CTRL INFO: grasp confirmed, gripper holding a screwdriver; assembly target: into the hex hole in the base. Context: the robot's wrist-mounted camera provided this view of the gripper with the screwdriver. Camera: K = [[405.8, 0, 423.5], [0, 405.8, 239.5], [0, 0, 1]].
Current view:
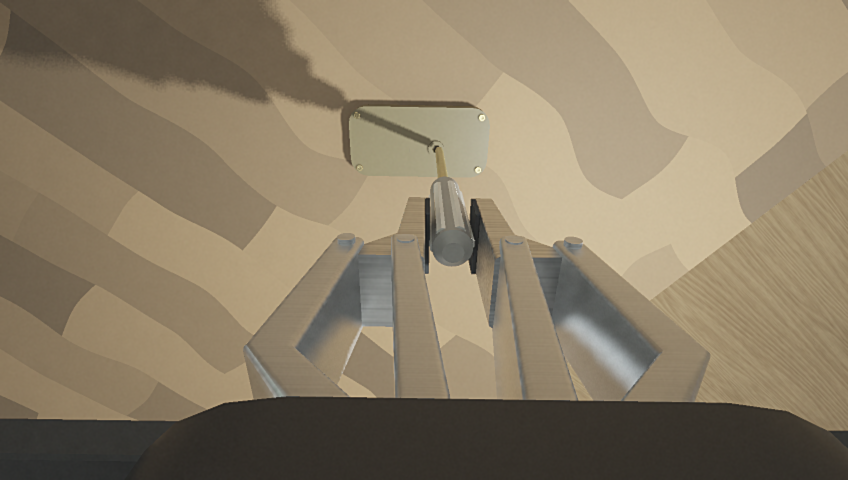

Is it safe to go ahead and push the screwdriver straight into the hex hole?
No. Shift the screwdriver 0.16 cm left and 0.13 cm down in the image. Then guide it straight in.
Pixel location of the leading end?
(439, 150)
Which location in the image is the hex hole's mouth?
(436, 149)
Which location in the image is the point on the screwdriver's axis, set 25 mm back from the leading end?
(440, 160)
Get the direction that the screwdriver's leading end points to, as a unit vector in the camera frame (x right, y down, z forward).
[0.00, -0.42, 0.91]
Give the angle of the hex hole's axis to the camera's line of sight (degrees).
12
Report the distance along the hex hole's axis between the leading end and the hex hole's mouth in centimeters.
Can't tell exactly from nearly end-on: probably 0.00 to 2.80 cm. A side view would settle it.
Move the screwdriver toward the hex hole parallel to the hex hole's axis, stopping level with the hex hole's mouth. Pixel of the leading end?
(438, 147)
